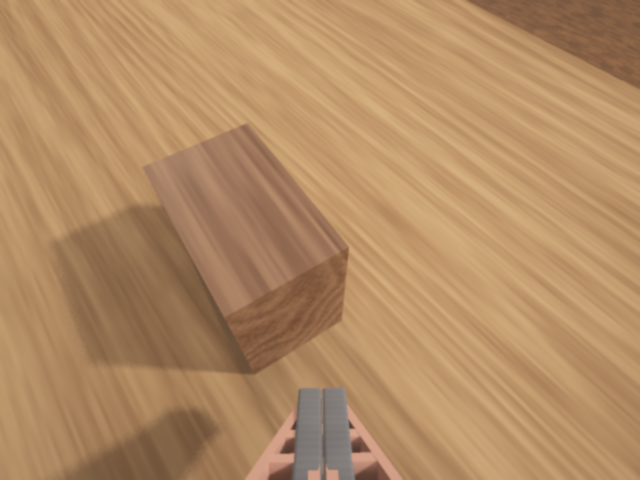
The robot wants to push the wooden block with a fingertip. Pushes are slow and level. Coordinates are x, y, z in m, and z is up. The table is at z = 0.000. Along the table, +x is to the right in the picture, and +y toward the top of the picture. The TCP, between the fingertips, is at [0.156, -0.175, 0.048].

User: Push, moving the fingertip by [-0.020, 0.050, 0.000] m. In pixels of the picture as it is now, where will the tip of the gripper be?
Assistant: [269, 266]

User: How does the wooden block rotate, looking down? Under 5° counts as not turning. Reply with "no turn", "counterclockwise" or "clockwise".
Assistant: no turn

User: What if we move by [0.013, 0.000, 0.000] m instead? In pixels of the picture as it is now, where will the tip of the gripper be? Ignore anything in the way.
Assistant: [362, 403]

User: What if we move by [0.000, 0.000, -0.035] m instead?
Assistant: [321, 422]
